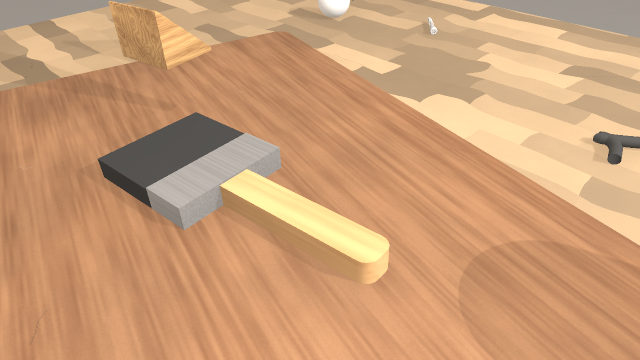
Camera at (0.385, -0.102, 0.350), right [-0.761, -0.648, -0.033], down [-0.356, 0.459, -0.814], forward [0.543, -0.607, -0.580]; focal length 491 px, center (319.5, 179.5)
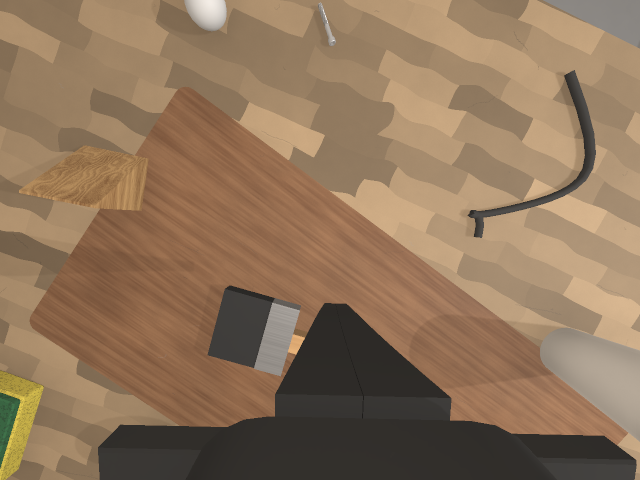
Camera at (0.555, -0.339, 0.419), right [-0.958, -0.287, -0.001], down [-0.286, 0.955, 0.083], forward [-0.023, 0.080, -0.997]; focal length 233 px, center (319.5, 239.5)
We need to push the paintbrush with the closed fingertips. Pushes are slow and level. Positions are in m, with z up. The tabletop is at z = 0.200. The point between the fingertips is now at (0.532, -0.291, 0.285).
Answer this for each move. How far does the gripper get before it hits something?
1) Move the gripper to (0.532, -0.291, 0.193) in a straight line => About 0.086 m
